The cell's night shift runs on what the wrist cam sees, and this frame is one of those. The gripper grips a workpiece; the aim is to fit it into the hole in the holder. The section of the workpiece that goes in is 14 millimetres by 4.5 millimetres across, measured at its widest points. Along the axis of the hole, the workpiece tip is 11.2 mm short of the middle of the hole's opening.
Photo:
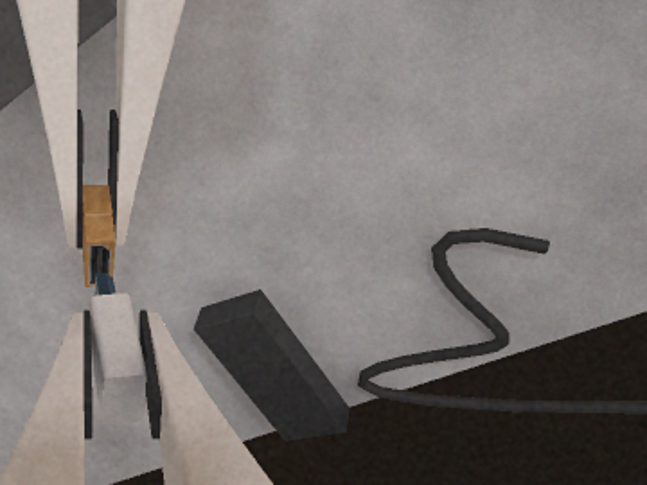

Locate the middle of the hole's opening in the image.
(99, 265)

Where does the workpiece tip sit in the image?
(103, 290)

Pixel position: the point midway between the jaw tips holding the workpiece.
(114, 326)

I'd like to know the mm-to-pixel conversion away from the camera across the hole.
2.6

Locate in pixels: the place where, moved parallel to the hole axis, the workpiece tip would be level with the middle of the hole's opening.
(100, 259)

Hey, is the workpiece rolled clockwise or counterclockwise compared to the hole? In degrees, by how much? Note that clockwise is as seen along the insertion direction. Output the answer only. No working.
1 degree counterclockwise

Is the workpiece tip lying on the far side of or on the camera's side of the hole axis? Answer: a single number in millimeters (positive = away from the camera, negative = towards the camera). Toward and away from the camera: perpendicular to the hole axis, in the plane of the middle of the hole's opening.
-2.1

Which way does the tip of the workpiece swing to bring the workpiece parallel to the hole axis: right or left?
Right

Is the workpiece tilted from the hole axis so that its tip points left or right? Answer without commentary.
Left
